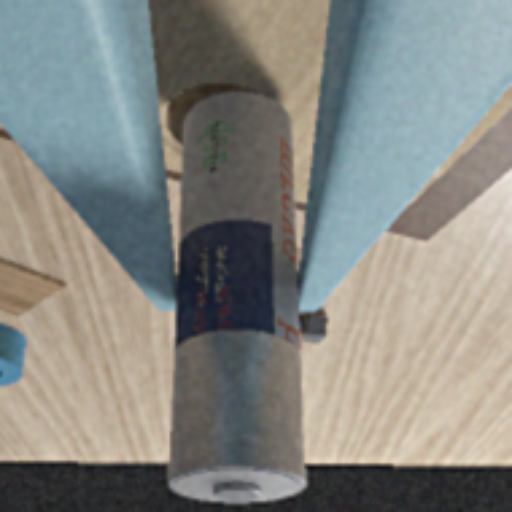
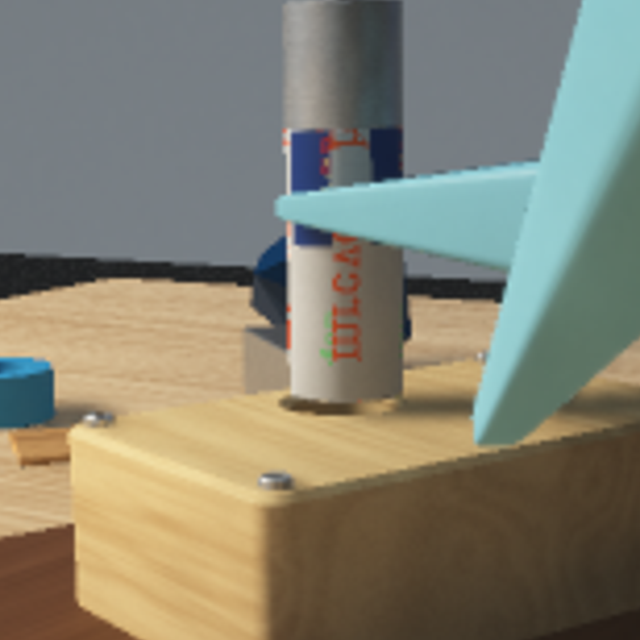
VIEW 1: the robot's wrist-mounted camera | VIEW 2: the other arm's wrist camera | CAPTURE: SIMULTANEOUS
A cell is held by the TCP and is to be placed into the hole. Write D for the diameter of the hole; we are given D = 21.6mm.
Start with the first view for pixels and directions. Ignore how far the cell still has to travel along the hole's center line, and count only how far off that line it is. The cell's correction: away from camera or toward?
Away from the camera.
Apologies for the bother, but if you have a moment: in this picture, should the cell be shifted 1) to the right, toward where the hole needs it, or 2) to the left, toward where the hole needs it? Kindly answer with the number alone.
2
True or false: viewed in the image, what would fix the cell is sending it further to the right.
False
